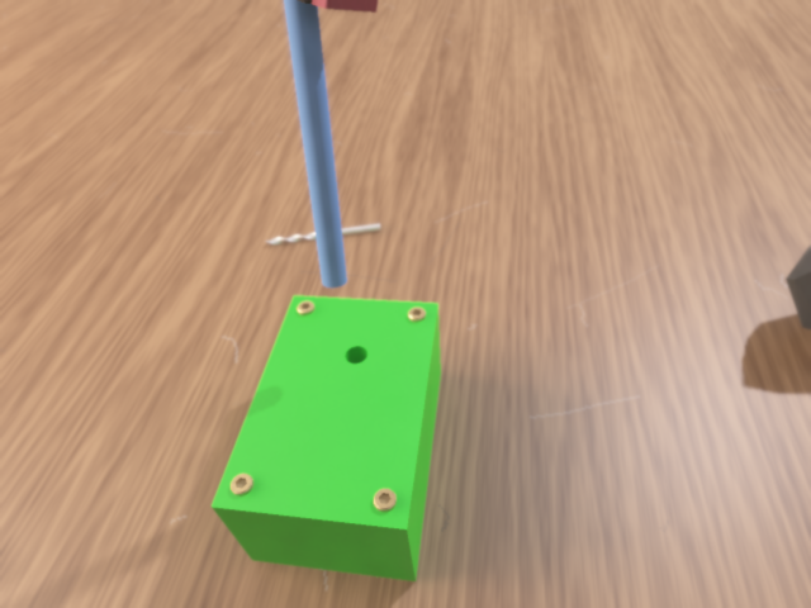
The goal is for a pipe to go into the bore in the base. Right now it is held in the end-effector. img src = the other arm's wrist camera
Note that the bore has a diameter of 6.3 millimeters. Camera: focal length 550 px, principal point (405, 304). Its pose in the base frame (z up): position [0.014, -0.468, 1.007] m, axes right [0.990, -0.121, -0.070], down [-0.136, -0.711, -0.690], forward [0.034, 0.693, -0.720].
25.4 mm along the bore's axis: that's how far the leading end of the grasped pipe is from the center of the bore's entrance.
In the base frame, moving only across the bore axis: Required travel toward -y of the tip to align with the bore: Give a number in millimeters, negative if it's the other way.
3
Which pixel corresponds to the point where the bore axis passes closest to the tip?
(342, 288)
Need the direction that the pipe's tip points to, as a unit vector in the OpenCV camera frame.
[0.04, 0.84, 0.54]
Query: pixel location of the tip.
(334, 281)
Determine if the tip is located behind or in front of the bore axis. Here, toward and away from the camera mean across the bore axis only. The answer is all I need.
Behind
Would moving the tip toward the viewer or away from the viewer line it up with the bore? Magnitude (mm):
Toward, 3 mm
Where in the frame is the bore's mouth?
(356, 354)
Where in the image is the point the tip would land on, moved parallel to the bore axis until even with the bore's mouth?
(349, 348)
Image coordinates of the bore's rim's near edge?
(358, 363)
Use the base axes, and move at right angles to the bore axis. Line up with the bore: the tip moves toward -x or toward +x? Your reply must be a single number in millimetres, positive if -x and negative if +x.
-2
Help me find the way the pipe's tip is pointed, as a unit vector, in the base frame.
[-0.06, -0.23, -0.97]
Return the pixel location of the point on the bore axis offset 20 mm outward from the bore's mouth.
(345, 303)
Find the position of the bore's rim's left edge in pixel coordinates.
(345, 357)
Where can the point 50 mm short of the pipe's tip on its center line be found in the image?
(307, 56)
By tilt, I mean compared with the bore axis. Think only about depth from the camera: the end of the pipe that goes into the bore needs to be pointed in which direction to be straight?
Away from the camera
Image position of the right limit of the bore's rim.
(367, 352)
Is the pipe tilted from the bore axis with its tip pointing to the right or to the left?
Left
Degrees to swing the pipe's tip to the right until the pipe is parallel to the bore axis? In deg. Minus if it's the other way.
5
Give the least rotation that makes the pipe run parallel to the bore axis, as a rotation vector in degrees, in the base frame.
[13, -4, 0]
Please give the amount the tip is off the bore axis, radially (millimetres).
3 mm
